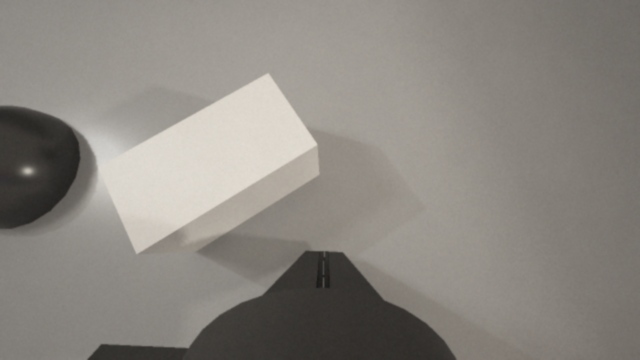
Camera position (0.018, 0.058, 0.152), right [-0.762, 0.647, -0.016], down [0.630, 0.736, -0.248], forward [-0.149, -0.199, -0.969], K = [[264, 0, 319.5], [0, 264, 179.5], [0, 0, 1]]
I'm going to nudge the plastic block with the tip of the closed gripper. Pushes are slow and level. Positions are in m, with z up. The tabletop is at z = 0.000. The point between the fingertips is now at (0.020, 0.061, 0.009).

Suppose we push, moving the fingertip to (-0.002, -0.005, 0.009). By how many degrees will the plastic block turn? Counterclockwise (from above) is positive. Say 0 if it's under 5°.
38
